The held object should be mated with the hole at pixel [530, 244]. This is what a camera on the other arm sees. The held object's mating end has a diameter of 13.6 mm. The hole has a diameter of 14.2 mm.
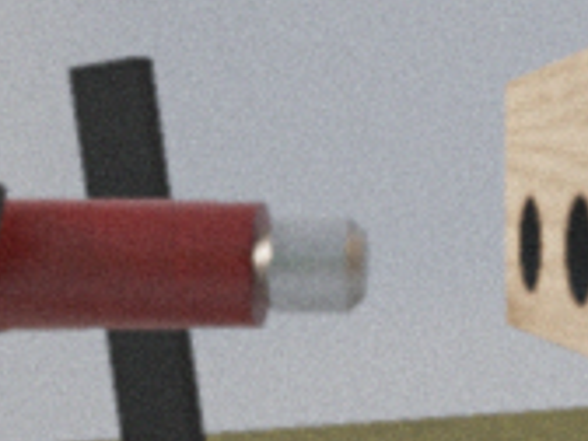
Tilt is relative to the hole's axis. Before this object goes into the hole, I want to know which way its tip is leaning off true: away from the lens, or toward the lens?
Toward the lens

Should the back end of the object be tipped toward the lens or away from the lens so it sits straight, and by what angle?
Toward the lens, 13°

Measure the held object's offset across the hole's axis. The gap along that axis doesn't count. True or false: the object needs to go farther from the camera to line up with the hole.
False

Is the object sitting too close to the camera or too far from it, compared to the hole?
Too far

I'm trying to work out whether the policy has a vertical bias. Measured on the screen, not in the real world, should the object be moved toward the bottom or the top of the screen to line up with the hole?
Top

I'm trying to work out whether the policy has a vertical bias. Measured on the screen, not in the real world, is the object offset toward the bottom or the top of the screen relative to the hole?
Bottom

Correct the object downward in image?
No
